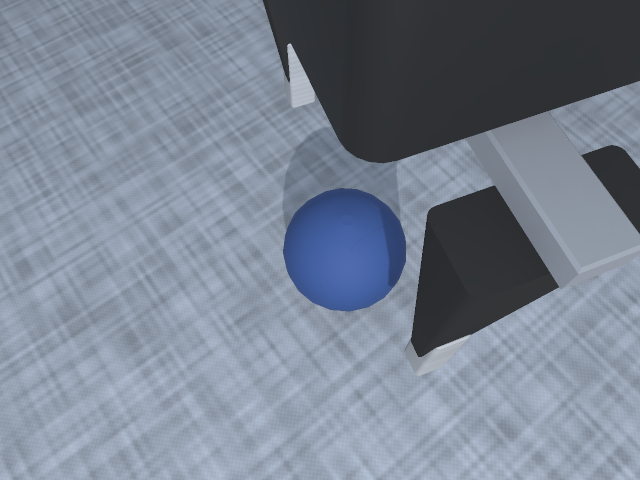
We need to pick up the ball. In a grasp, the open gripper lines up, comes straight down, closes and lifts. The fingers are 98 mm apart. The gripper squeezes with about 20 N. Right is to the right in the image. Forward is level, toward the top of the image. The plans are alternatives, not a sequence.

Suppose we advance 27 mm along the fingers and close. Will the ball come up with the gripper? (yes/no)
yes

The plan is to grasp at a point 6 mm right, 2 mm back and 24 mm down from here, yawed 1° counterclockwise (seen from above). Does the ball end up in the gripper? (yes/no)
yes

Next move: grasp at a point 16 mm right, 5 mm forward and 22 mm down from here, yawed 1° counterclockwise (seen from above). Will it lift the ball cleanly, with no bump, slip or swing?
No.

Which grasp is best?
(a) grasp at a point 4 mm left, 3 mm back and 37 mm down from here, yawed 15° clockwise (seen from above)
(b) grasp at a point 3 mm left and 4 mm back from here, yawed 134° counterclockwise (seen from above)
(a)

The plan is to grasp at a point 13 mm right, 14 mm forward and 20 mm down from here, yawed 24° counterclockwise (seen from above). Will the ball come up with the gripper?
No

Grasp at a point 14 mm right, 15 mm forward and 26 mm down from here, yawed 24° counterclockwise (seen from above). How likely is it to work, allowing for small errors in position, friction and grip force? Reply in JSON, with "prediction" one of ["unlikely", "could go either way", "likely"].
{"prediction": "unlikely"}
